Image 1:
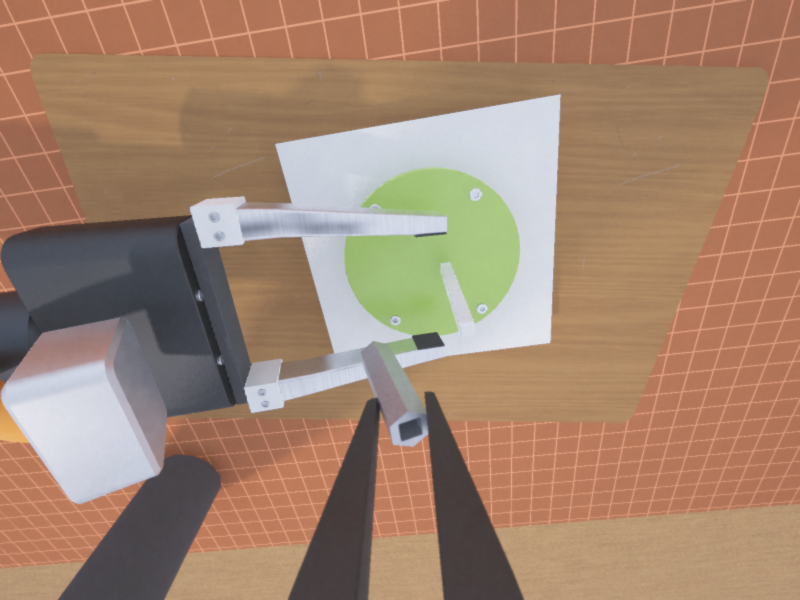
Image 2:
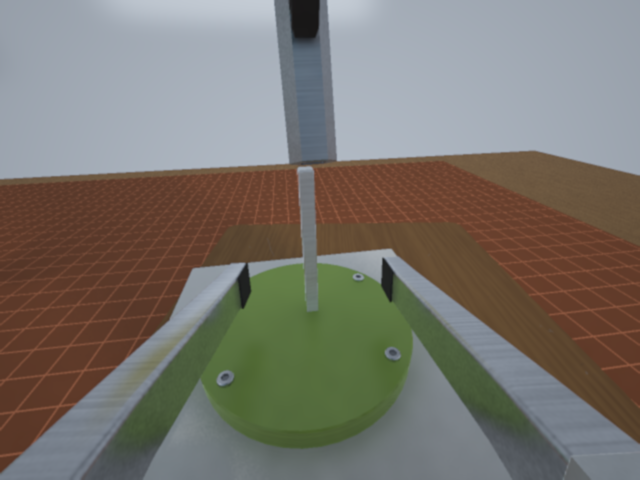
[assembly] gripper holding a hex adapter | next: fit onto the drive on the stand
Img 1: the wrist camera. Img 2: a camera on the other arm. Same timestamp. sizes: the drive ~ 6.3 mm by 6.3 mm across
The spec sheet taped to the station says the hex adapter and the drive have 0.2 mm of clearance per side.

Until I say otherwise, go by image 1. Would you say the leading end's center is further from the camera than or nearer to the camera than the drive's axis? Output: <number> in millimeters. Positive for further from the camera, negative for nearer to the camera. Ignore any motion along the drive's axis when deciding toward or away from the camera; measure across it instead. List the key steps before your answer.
Image 1: leading end at (375, 354), drive at (467, 330)
Image 2: leading end at (313, 163), drive at (305, 168)
Let g be the gap along the axis, d the offset away from image 1's camera, and s the offset to the right in image 1
s ≈ -37.8 mm
In image 1 it looks -2.0 mm out along the axis: 0.53 g + 0.82 d + 0.21 s = -2.0
In image 2 it looks 1.3 mm out along the axis: 0.97 g + 0.01 d + 0.24 s = 1.3
Solving: g = 10.7 mm, d = 0.3 mm
Answer: +0.3
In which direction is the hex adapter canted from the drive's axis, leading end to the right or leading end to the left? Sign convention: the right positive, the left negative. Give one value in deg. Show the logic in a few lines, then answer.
Leading end at (375, 354)
30 mm back along its center line: (398, 402)
If it were straight, that would be at (369, 409)
The difference has a component of 28.7 px to the right
At about 3.17 px/mm, that's 28.7 / 3.17 = 9.1 mm
Its tail end leans asin(9.1 / 30) = 18° that way, so its leading end points to the left
Answer: -18
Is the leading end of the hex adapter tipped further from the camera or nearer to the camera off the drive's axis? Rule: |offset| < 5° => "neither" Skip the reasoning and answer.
neither
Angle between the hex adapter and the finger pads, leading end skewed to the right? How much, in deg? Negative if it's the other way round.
-18
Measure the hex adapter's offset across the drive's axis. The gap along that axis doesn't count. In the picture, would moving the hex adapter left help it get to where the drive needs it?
No
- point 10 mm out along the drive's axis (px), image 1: (472, 343)
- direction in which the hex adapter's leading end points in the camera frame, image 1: [-0.30, -0.36, 0.88]
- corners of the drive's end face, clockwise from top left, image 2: (298, 167), (311, 166), (312, 169), (299, 170)
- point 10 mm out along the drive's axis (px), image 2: (304, 142)
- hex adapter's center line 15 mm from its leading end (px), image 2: (308, 104)
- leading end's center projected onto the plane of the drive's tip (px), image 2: (314, 200)
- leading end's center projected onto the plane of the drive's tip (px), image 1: (377, 340)
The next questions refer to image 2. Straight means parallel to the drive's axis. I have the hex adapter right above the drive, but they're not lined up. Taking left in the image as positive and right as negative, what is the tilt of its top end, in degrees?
2°
